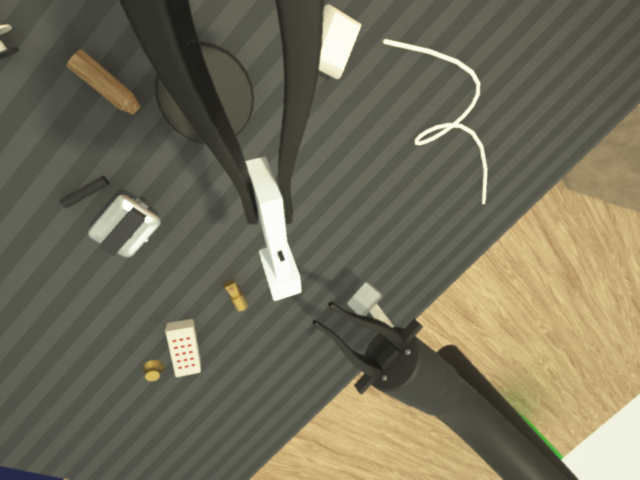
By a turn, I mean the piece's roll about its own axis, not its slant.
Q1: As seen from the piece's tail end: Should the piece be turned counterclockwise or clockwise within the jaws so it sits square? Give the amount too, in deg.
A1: 20 deg clockwise
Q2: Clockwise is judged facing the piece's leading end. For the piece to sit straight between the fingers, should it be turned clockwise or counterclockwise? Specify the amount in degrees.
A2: 20 deg counterclockwise
